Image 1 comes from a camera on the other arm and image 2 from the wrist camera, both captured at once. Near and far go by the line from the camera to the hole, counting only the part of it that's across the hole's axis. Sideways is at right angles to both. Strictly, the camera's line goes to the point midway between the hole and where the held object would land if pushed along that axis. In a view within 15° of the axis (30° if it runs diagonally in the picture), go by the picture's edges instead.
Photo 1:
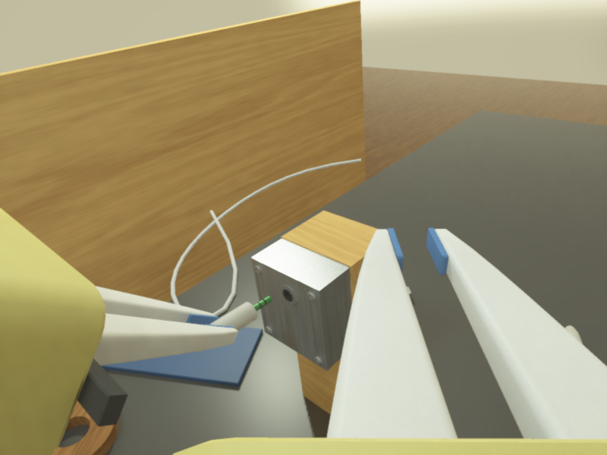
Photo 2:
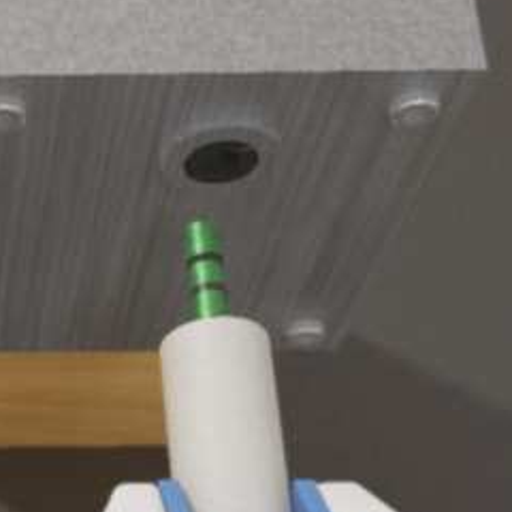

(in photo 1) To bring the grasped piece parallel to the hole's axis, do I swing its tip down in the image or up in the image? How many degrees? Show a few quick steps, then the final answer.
Tip at (270, 298)
20 mm back along its center line: (241, 316)
If it were straight, that would be at (242, 318)
The difference has a component of 1.9 px up in the image
At about 1.96 px/mm, that's 1.9 / 1.96 = 1.0 mm
Its back end leans asin(1.0 / 20) = 3° that way, so its tip points down in the image
Answer: up, 3°
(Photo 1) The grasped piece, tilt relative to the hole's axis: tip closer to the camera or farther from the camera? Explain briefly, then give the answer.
Tip at (270, 298)
20 mm back along its center line: (241, 316)
If it were straight, that would be at (242, 318)
The difference has a component of 0.7 px closer to the camera
At about 0.83 px/mm, that's 0.7 / 0.83 = 0.8 mm
Its back end leans asin(0.8 / 20) = 2° that way, so its tip points farther from the camera
Answer: farther
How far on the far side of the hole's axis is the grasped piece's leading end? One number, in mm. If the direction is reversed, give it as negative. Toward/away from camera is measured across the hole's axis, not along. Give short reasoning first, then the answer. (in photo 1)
Photo 1: tip at (270, 298), hole at (287, 295)
Photo 2: tip at (200, 227), hole at (221, 162)
Let g be the gap along the axis, d the offset away from photo 1's camera, and s the offset downward in photo 1
s ≈ -4.2 mm
In photo 1 it looks 8.4 mm out along the axis: 0.86 g + 0.51 d = 8.4
In photo 2 it looks -2.7 mm across the axis (right is positive): -0.85 d + 0.52 s = -2.7
Solving: g = 9.4 mm, d = 0.6 mm
Answer: 0.6
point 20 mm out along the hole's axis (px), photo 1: (261, 315)
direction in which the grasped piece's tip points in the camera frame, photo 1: [0.69, -0.37, 0.63]
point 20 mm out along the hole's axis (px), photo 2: (239, 331)
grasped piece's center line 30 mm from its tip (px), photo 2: (230, 494)
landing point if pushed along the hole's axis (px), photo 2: (192, 148)
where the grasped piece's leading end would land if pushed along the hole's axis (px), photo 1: (282, 289)
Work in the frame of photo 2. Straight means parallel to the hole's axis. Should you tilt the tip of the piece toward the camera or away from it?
toward
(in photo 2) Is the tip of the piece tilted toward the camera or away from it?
away
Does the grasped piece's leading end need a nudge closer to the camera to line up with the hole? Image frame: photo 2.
no
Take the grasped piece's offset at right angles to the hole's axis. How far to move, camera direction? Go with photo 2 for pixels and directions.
3.3 mm away from the camera.
